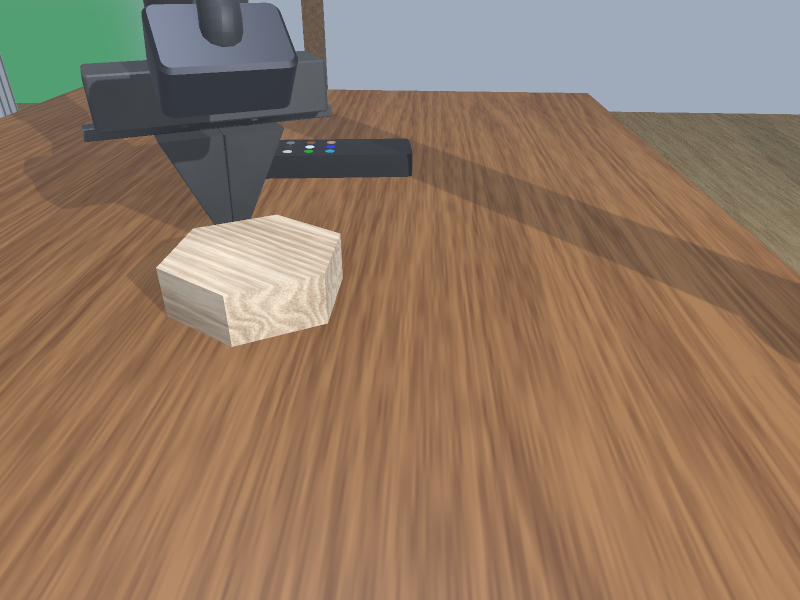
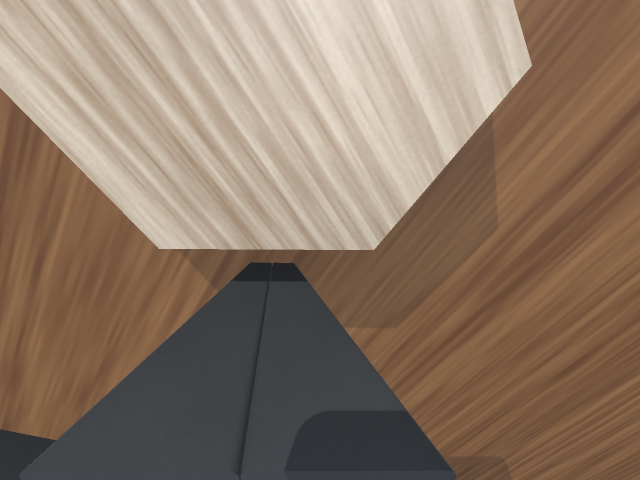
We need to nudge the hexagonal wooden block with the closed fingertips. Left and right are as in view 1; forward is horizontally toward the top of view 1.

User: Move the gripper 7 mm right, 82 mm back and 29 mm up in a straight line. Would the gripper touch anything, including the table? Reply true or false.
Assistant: true
